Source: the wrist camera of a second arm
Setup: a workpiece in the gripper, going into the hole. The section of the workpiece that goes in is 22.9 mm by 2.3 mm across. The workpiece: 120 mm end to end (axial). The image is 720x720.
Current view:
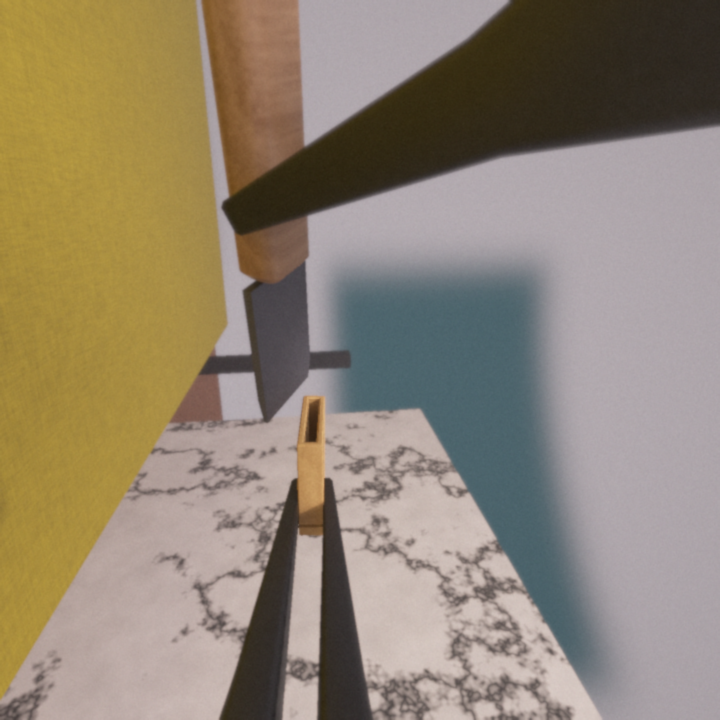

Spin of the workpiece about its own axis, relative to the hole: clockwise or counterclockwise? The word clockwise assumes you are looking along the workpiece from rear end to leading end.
clockwise
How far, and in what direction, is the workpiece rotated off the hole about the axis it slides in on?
26.9 degrees clockwise
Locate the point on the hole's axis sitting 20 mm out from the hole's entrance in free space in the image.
[311, 349]
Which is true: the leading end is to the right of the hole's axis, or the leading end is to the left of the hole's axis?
left
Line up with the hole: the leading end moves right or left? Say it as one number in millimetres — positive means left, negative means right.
-6.6
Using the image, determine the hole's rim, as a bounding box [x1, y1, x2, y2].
[303, 397, 319, 441]
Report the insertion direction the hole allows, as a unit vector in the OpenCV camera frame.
[-0.03, 0.92, 0.39]
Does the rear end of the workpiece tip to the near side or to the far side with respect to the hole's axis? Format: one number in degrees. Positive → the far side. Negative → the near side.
-14.5
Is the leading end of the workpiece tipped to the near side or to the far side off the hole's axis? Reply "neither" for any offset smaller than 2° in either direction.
far side
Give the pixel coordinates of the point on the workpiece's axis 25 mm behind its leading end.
[280, 322]
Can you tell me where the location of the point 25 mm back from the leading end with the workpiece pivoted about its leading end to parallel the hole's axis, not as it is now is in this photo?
[284, 312]
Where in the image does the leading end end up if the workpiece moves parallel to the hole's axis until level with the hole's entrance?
[287, 408]
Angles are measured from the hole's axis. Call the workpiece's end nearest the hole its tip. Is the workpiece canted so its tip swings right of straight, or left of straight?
Right
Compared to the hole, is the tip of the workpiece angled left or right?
Right.
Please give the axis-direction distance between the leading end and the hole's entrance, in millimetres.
3.3 mm
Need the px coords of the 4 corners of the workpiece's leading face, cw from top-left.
[305, 375], [308, 376], [267, 423], [264, 422]
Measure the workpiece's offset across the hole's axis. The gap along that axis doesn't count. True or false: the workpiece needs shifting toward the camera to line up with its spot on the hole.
True
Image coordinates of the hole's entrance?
[312, 417]
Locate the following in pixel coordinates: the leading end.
[287, 398]
